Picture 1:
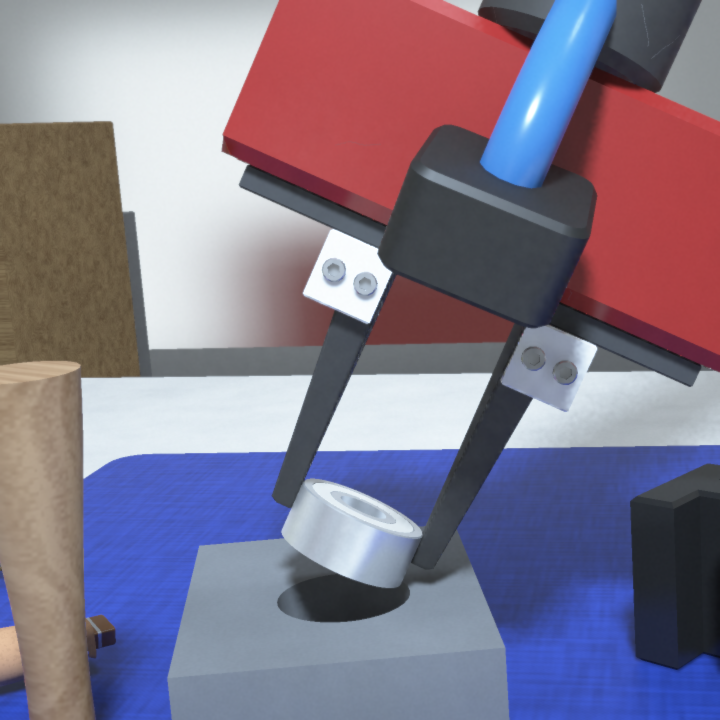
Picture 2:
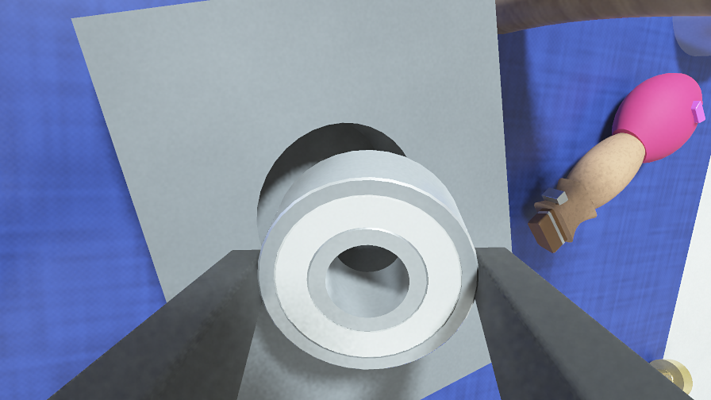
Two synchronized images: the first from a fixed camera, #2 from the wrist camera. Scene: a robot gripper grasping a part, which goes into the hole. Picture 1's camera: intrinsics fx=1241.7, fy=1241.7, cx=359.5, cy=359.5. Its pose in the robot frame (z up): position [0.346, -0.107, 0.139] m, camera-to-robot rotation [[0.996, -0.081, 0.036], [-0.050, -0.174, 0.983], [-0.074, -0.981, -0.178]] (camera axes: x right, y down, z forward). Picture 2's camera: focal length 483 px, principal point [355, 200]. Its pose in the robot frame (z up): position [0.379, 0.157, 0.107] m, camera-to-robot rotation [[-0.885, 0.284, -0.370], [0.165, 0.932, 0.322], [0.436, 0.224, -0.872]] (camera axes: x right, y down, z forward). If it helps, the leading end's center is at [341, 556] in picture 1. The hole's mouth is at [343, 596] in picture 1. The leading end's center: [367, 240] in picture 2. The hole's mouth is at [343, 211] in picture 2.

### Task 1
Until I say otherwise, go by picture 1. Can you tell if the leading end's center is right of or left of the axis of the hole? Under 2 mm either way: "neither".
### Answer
neither
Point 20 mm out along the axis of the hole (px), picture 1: [337, 519]
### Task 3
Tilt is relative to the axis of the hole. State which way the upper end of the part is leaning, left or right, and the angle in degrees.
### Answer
Right, 28.2 degrees
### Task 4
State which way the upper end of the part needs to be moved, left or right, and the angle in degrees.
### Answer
Left, 28.2 degrees
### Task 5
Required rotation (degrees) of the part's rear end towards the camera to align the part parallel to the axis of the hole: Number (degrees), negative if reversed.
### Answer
3.0
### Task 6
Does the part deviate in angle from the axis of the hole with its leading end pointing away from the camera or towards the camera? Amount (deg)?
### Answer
3.0 degrees towards
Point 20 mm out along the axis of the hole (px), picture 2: [397, 243]
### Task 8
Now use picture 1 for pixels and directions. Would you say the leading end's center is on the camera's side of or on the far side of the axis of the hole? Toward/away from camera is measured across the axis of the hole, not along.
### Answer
Far side
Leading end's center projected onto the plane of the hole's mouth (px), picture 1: [344, 592]
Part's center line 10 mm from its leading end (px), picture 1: [357, 520]
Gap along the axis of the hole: 9.5 mm
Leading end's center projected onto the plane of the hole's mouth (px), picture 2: [344, 226]
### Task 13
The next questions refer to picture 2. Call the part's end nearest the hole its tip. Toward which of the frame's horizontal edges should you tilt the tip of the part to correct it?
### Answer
Toward the bottom edge
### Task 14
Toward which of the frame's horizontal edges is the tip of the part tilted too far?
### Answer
Toward the top edge
